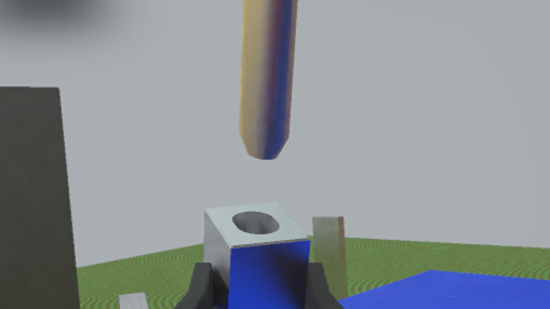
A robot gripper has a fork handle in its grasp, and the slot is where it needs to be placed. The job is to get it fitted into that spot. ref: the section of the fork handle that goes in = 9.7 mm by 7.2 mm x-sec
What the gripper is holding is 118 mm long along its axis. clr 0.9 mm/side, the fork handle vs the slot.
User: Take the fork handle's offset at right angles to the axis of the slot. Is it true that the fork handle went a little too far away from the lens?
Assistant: No

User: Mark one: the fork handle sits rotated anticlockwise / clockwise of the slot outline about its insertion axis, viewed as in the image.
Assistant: anticlockwise
